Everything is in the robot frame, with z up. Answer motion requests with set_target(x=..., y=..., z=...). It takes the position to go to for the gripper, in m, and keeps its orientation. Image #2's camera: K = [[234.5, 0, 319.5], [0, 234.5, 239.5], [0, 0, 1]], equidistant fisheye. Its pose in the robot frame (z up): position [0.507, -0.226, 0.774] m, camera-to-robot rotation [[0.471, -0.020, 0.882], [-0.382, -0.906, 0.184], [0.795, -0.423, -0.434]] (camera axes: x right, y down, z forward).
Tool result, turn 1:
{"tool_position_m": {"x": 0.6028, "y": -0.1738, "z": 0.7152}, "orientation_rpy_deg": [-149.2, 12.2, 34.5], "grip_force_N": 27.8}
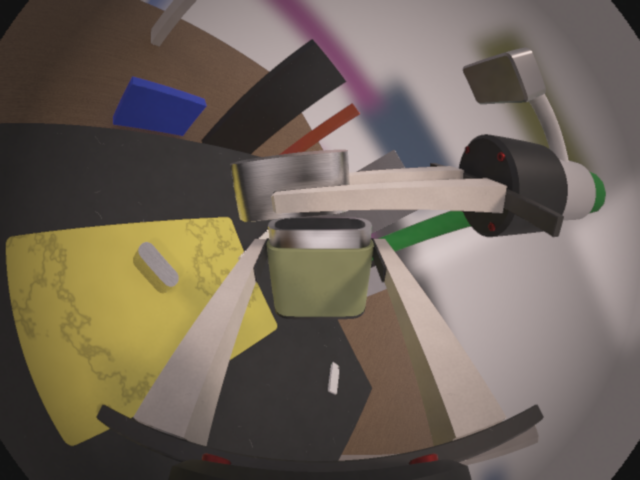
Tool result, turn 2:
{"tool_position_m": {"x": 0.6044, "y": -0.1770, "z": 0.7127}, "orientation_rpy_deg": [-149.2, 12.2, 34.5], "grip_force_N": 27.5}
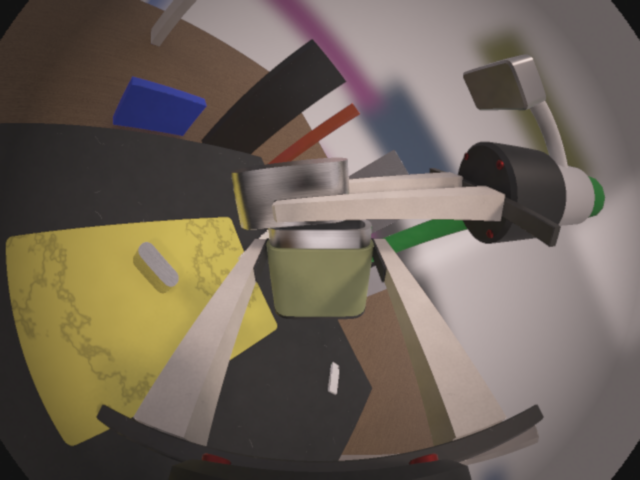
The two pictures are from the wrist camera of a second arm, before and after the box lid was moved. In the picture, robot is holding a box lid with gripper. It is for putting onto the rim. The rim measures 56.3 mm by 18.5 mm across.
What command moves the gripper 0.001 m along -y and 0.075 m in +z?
set_target(x=0.6044, y=-0.1780, z=0.7877)
